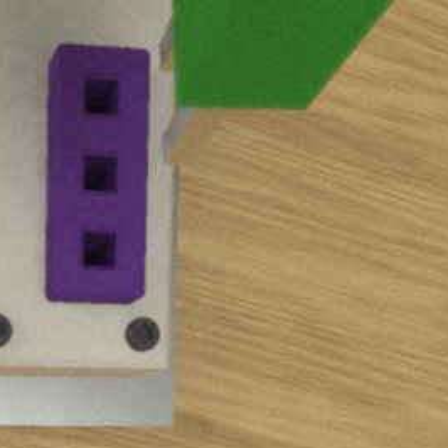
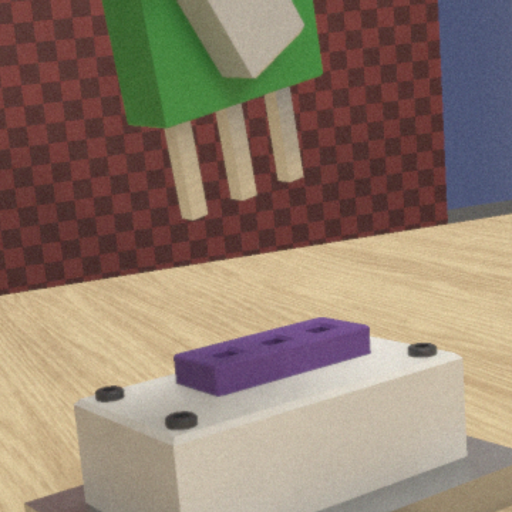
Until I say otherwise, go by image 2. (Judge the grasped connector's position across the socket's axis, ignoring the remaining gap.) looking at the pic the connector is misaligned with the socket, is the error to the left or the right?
to the left
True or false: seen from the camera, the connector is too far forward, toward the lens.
True
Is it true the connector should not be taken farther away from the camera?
No
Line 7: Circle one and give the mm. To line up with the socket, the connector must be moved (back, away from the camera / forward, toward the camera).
Back, away from the camera, 2.5 mm
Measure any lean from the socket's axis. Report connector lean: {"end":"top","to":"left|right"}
{"end":"top","to":"left"}
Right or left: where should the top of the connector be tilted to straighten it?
right
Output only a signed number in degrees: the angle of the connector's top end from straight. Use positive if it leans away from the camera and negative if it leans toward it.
-9.5
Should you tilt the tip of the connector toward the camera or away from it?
toward
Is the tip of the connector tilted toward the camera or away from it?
away
